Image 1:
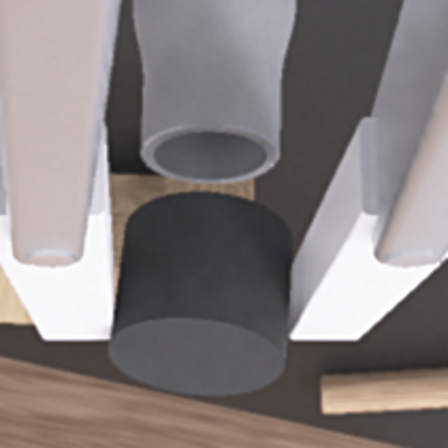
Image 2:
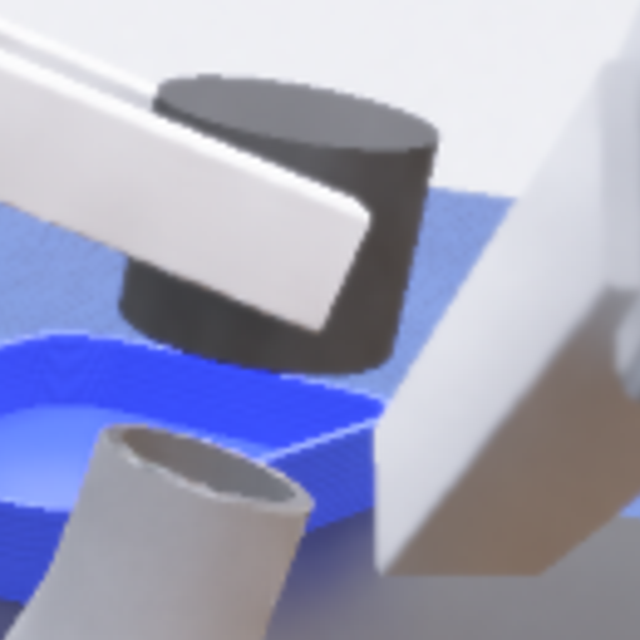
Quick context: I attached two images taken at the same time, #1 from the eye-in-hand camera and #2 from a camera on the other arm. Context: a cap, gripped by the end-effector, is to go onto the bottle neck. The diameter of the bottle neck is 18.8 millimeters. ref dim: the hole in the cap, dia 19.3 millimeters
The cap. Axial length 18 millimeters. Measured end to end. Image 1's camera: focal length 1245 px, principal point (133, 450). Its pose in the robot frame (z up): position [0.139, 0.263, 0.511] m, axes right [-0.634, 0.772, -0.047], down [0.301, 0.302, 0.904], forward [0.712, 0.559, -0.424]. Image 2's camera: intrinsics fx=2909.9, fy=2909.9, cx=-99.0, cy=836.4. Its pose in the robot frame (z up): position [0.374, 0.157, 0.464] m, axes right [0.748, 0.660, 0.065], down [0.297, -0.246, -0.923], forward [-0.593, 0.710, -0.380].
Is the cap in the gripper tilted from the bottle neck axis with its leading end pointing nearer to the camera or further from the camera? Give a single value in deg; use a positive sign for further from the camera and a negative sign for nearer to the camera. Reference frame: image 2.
5.9
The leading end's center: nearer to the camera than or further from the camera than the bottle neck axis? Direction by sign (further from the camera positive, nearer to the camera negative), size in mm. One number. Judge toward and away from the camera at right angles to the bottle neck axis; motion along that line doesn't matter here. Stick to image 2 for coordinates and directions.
0
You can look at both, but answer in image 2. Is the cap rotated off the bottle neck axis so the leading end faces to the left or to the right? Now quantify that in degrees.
Right, 9.0°
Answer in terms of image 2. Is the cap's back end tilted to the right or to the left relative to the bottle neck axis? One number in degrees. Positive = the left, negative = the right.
9.0
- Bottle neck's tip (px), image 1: (210, 156)
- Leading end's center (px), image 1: (209, 237)
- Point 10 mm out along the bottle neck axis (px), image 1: (208, 226)
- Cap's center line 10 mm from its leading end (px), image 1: (201, 303)
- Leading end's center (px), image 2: (254, 332)
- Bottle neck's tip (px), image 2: (207, 464)
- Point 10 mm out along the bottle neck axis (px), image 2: (249, 350)
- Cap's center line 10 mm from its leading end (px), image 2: (278, 211)
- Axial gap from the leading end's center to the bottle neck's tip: 12 mm
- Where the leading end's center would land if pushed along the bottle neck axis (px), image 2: (206, 463)
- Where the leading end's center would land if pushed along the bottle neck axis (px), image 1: (211, 156)
